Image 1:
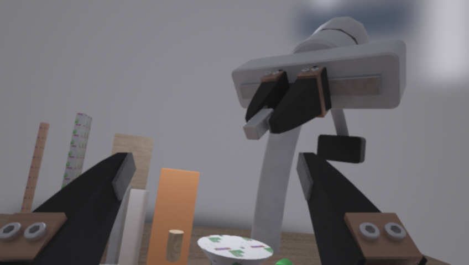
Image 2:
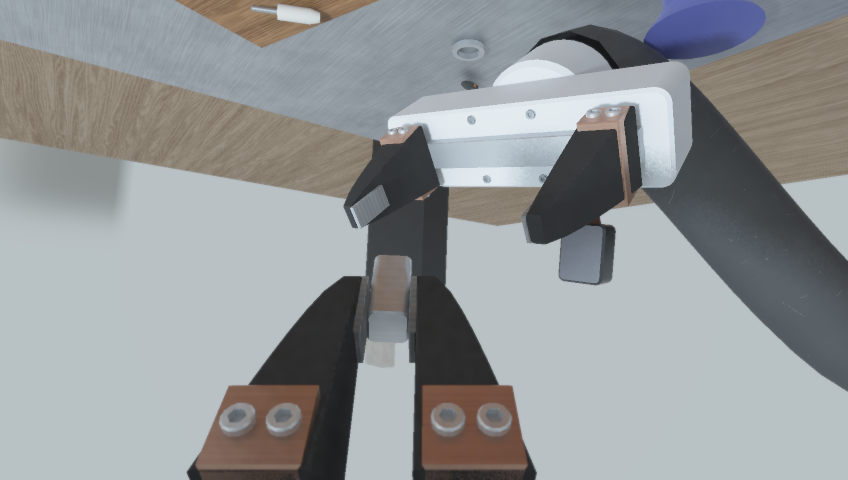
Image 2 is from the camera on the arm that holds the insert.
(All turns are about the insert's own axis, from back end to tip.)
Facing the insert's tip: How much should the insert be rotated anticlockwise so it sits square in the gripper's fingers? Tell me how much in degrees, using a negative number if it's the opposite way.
-3.0

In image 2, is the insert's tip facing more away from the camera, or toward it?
away

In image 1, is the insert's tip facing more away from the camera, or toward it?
toward

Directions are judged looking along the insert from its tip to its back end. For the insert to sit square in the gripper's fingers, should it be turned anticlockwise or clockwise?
clockwise
